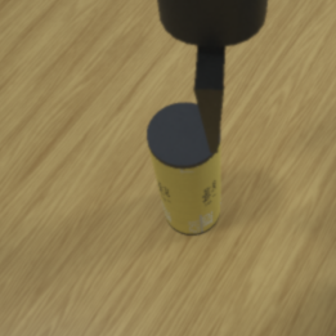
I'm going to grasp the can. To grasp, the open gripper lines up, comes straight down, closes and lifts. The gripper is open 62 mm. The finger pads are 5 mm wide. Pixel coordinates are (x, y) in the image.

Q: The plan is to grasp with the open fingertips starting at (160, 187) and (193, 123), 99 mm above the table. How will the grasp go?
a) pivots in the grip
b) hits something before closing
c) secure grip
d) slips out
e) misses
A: c
